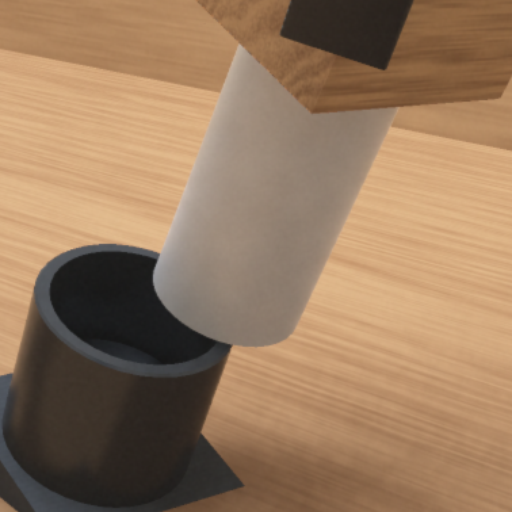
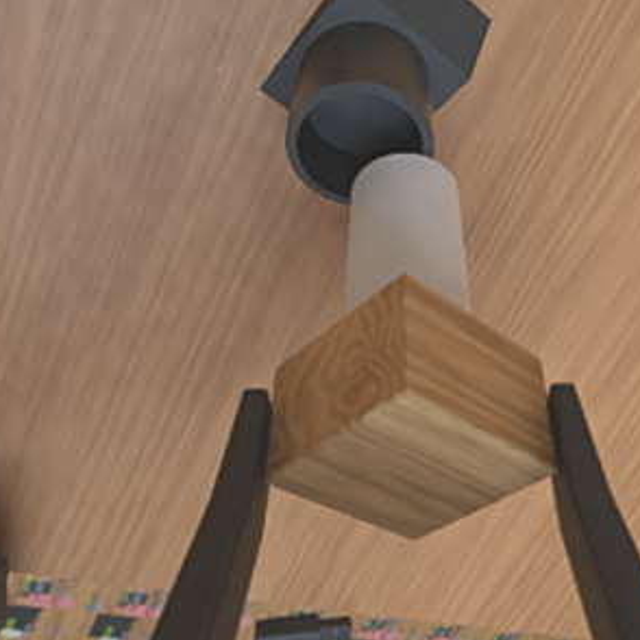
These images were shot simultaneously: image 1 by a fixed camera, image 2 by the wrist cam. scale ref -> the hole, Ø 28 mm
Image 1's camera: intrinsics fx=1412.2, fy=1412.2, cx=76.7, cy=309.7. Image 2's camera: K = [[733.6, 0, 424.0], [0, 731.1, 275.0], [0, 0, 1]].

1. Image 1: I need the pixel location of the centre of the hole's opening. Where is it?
(136, 305)
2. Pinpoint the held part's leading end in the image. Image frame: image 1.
(226, 295)
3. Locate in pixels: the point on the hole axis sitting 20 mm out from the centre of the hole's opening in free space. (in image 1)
(167, 202)
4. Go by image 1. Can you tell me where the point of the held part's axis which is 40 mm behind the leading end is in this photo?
(314, 86)
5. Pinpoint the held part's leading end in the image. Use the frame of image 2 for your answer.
(405, 196)
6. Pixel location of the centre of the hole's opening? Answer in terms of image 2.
(360, 149)
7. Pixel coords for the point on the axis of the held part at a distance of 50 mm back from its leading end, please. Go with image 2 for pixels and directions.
(408, 371)
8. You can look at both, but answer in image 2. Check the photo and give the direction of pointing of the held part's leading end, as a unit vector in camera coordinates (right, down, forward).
[-0.03, -0.72, 0.69]
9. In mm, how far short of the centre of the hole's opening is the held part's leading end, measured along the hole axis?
0.8 mm
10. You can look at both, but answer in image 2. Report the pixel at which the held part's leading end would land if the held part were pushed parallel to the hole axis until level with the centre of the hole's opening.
(405, 194)
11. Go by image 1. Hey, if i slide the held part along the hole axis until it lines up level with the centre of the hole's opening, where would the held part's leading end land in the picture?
(224, 299)
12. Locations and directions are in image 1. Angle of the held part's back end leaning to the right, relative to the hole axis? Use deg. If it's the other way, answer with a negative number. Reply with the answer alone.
3
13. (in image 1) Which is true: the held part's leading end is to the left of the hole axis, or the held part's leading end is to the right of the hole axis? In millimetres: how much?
right, 13.1 mm
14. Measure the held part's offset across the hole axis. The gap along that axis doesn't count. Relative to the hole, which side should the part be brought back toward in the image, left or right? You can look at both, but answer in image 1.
Left
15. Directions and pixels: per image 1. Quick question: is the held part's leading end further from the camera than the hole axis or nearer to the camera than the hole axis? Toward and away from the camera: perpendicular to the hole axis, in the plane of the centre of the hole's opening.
further
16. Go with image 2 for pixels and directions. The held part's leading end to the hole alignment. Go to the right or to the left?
left
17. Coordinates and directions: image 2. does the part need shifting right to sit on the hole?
no
